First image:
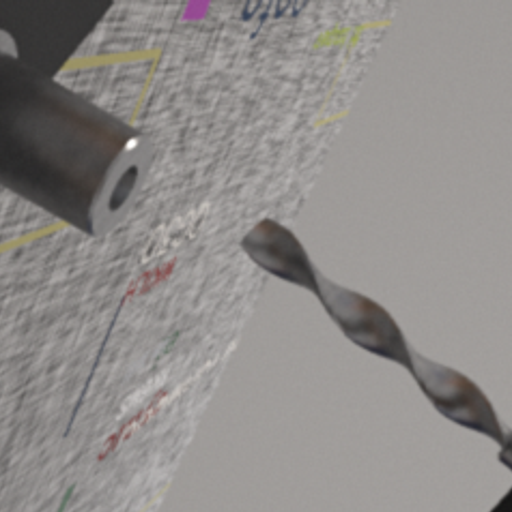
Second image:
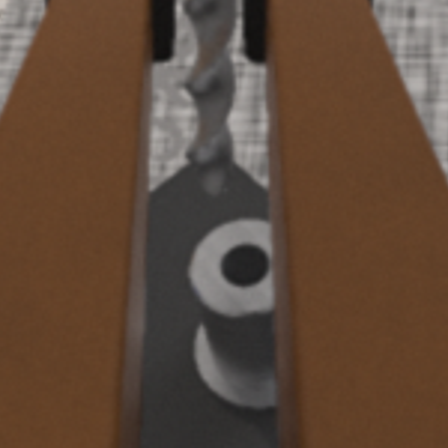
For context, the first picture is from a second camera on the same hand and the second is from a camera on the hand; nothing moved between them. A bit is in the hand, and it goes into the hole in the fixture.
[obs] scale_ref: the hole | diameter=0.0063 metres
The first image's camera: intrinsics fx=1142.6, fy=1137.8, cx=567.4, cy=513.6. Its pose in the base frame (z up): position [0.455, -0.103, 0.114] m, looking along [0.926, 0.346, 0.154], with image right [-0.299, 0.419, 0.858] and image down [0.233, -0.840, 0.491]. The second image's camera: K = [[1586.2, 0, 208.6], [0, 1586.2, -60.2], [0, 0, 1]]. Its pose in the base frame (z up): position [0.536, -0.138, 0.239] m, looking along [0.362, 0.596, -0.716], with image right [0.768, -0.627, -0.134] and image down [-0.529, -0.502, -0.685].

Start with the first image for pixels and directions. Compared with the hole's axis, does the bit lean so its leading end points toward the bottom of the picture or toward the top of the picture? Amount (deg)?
9° up
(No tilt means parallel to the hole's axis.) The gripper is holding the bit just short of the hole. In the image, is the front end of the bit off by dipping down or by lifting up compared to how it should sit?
up
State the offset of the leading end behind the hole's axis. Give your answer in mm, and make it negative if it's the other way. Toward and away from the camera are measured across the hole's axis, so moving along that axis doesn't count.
1.5
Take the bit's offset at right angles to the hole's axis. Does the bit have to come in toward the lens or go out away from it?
in
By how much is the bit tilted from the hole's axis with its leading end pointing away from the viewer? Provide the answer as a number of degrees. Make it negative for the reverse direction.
1
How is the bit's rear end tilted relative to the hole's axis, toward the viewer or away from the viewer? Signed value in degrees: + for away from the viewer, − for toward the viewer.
-1
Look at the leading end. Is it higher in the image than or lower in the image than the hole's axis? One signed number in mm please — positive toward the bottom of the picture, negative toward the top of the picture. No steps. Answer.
-3.5
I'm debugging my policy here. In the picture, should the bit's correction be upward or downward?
Downward
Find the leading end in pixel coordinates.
(253, 230)
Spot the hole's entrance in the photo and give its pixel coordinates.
(123, 188)
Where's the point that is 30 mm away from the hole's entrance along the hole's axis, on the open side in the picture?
(344, 316)
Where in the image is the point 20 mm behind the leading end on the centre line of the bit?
(380, 335)
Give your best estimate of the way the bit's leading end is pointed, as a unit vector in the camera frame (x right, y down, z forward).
[-0.77, -0.63, -0.14]
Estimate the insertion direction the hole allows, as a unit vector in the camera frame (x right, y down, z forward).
[-0.86, -0.49, -0.15]
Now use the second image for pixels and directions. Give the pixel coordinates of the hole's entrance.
(245, 265)
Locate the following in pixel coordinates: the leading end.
(209, 176)
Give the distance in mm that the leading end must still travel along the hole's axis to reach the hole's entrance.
15.2 mm
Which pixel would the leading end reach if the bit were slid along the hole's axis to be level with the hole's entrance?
(225, 246)
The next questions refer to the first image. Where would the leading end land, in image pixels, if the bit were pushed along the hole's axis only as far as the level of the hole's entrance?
(140, 165)
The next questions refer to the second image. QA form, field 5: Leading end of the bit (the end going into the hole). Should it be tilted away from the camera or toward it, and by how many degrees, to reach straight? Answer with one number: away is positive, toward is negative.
-7°
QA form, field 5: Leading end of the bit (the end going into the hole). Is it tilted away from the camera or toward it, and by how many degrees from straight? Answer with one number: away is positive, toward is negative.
7°
